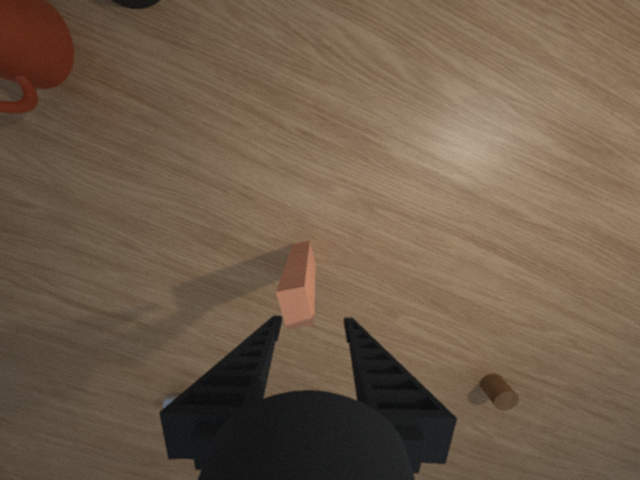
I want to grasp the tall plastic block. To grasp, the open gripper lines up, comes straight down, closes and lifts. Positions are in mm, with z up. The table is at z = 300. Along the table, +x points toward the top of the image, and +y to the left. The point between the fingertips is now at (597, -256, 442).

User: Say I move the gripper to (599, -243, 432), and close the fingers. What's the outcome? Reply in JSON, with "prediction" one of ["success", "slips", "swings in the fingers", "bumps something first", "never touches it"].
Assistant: {"prediction": "never touches it"}

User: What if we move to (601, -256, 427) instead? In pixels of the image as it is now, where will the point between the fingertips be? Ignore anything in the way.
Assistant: (313, 303)

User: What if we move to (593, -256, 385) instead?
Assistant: (314, 287)

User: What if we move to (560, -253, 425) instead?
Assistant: (309, 346)

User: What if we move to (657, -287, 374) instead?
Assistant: (347, 219)
